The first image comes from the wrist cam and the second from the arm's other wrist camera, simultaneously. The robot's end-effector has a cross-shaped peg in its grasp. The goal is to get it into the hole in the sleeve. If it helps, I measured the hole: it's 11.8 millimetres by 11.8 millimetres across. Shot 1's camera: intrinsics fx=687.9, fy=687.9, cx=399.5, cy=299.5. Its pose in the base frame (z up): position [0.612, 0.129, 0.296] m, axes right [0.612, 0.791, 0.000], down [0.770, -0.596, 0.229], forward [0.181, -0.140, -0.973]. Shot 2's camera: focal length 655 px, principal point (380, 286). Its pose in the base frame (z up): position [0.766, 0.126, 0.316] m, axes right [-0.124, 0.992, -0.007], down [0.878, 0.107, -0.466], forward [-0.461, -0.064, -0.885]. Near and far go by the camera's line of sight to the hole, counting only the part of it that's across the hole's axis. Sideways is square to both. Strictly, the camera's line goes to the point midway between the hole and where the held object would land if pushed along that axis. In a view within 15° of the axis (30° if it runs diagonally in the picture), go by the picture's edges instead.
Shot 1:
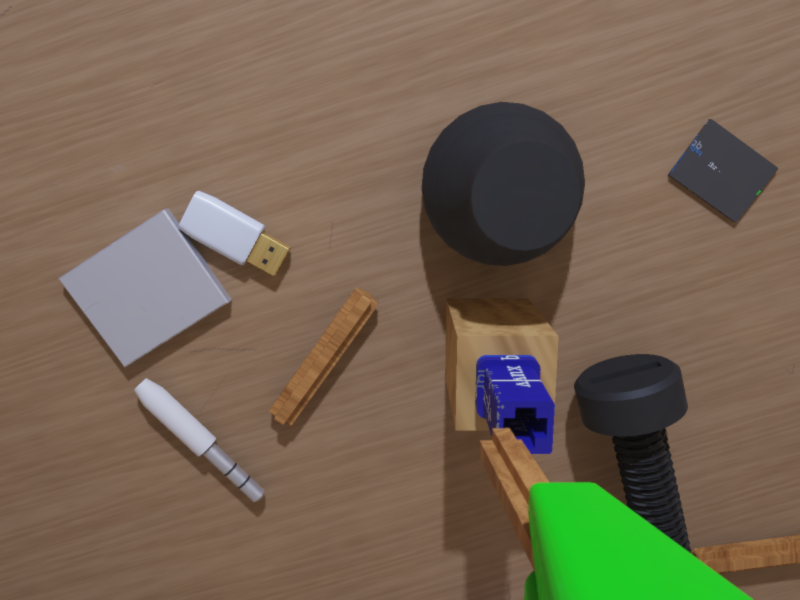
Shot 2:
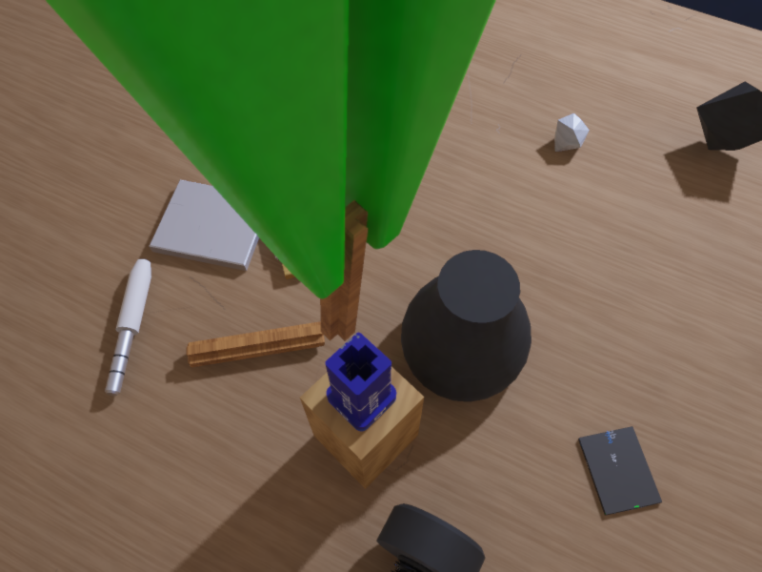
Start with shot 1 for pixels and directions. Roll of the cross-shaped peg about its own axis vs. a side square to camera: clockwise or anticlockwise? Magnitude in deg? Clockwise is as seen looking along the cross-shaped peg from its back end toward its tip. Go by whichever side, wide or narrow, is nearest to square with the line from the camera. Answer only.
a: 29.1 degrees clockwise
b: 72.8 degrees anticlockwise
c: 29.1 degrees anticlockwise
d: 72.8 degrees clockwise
a
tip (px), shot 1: (499, 447)
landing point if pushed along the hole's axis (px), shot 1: (492, 425)

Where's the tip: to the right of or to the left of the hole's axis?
left

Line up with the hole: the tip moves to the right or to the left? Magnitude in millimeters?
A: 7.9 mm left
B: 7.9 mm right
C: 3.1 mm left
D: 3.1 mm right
B
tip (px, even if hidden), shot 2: (337, 325)
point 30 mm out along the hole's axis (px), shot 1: (548, 482)
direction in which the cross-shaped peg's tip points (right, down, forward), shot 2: [-0.08, 0.44, 0.89]
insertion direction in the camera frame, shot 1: [0.00, -0.23, 0.97]
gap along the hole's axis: 13.3 mm
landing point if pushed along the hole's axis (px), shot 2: (340, 343)
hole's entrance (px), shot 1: (525, 427)
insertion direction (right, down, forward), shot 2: [0.01, 0.47, 0.88]
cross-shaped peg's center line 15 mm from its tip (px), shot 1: (514, 473)
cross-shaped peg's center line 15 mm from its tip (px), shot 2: (339, 304)

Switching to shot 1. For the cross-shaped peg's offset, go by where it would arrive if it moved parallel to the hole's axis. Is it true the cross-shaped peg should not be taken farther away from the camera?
No

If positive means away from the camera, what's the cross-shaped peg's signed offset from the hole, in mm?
-3.8 mm
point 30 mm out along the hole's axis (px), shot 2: (354, 322)
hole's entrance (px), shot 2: (358, 362)

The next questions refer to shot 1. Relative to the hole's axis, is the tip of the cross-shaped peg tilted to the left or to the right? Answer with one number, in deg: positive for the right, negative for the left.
-5.3

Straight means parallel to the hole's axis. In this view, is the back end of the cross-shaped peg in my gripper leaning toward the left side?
No
